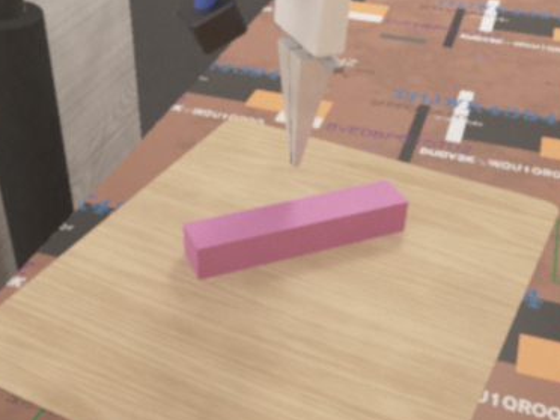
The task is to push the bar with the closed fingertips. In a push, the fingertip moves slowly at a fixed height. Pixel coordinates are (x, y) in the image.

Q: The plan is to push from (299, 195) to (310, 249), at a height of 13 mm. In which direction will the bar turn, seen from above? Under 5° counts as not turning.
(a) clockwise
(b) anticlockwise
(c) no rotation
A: a
